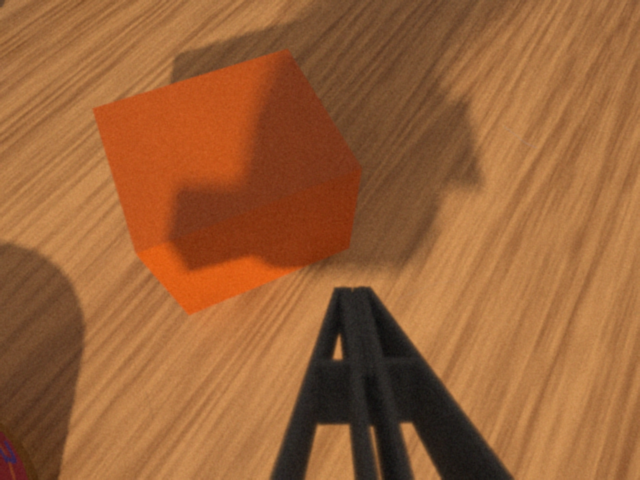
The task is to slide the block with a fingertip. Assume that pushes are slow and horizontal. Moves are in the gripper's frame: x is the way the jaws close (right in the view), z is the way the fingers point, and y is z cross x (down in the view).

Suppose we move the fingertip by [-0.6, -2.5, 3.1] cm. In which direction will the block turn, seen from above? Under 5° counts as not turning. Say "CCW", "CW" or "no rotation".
CCW
